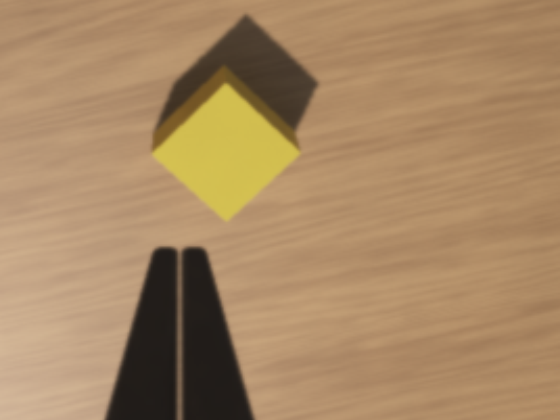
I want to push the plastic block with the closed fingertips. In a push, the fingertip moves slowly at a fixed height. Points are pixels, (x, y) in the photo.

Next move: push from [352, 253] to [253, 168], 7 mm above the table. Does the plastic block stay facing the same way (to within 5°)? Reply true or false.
true
